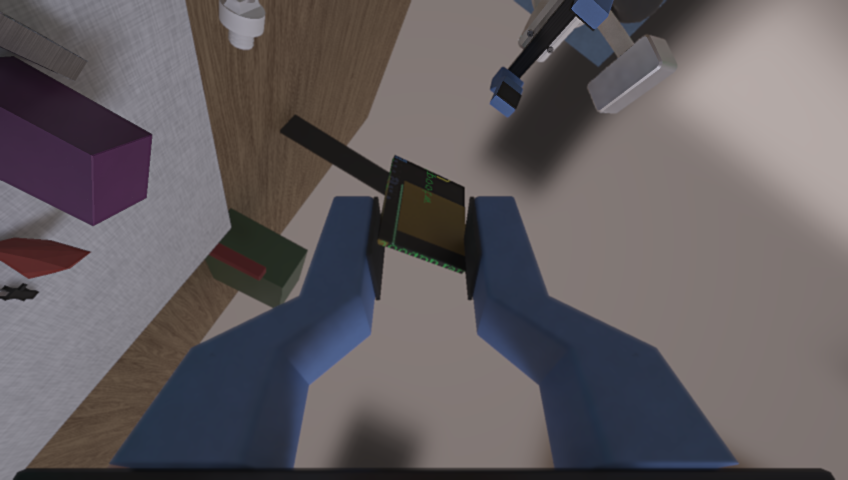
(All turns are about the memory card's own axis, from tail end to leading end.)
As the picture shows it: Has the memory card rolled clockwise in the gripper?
Yes
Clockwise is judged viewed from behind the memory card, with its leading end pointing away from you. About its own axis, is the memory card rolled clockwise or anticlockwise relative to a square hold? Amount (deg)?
28° clockwise
